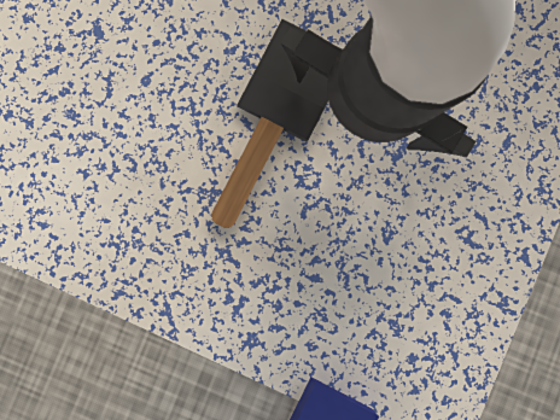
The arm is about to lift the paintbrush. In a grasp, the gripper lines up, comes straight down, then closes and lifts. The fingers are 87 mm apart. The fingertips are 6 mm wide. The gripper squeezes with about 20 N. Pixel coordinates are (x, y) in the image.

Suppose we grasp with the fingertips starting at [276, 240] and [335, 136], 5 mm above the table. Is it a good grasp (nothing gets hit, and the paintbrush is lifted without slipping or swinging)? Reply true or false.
false
